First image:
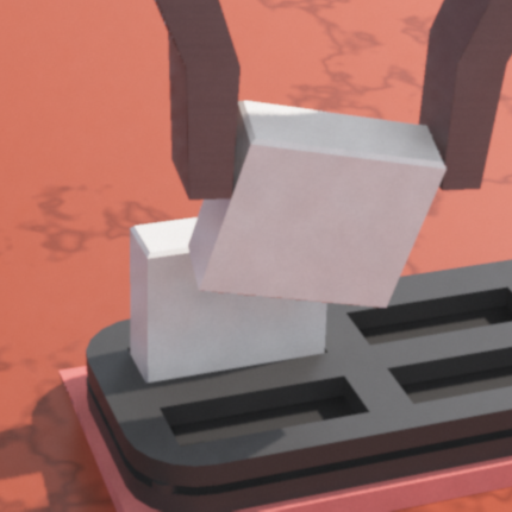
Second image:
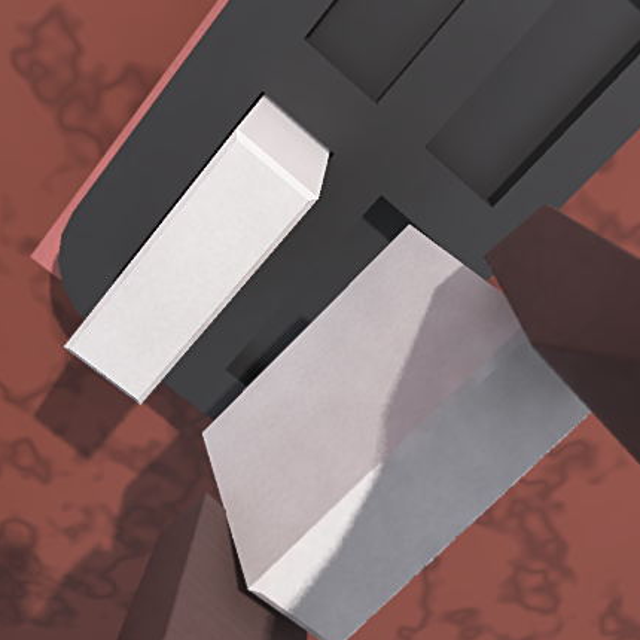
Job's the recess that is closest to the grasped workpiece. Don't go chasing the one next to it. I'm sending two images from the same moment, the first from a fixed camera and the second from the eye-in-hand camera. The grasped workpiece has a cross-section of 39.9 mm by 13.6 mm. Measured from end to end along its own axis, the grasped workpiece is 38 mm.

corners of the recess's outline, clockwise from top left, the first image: (159, 407), (344, 375), (369, 412), (180, 446)
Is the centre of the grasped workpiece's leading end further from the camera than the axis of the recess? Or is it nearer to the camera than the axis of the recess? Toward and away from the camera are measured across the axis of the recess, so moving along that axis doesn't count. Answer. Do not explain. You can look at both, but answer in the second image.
nearer
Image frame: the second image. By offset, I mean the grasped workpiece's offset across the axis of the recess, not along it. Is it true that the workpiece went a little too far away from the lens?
No
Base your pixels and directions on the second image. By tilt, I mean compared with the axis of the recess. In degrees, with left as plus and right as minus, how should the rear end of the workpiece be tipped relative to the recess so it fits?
+17°
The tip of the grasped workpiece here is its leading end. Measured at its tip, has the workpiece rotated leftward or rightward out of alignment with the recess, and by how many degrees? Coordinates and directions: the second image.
Leftward, 17°
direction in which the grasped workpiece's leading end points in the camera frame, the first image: [-0.33, 0.77, 0.55]
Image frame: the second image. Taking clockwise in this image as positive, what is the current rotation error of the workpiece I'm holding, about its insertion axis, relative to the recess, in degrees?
+6°
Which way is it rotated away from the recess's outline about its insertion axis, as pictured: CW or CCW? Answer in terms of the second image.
CW
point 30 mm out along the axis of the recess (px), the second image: (323, 387)
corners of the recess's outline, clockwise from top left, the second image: (381, 194), (448, 253), (288, 419), (224, 369)
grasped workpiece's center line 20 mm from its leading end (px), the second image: (378, 421)
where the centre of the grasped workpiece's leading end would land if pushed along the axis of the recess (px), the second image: (341, 290)
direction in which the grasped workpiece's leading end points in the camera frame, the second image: [-0.22, -0.40, 0.89]
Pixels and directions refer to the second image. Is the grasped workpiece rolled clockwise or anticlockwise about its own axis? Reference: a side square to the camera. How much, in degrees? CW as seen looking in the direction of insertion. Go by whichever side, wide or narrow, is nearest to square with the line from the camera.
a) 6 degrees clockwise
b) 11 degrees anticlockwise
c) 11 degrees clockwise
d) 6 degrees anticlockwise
b
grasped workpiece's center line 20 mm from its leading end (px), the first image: (316, 203)
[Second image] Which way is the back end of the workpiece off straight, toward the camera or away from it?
Toward the camera, by 2°.
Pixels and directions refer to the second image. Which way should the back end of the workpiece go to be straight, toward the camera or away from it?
Away from the camera, by 2°.
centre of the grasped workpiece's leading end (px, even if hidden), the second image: (334, 358)
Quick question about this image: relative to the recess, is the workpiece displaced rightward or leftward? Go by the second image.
It's displaced rightward.
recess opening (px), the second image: (332, 313)
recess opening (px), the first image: (265, 410)
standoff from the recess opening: 29.7 mm
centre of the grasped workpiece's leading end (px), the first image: (286, 279)
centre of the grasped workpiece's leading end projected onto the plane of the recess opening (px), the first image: (282, 402)
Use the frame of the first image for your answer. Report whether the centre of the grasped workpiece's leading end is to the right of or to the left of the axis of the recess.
right
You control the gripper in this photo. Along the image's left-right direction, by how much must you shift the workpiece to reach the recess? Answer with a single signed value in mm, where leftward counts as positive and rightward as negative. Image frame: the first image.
+3.5 mm
